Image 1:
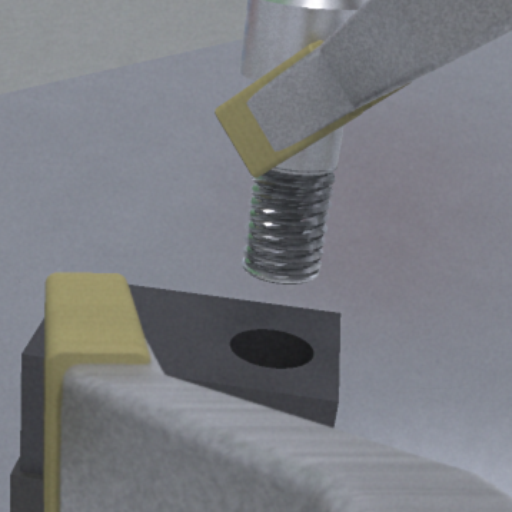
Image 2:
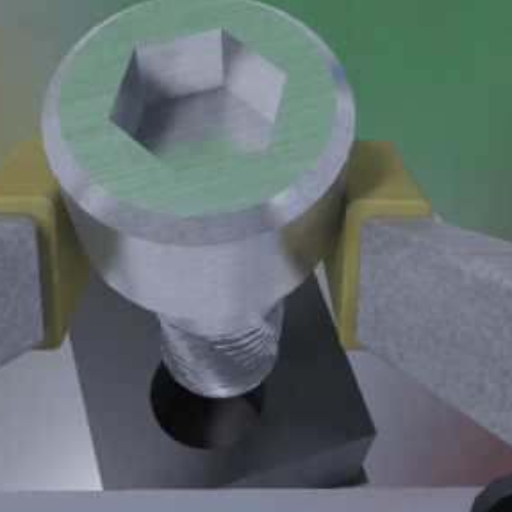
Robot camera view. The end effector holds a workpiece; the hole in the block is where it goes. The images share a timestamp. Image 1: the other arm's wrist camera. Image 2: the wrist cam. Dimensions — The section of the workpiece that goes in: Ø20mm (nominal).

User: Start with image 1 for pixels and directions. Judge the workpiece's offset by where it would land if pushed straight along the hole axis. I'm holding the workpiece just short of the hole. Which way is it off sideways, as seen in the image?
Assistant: Left.

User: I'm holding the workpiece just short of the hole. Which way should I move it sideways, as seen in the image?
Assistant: Right.

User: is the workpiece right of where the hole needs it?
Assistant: no

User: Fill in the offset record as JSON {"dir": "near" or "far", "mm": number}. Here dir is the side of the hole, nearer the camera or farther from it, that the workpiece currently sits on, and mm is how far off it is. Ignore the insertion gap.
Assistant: {"dir": "far", "mm": 3.6}

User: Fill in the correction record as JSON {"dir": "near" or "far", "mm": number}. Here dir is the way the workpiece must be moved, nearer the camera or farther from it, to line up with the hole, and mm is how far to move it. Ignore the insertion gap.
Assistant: {"dir": "near", "mm": 3.6}
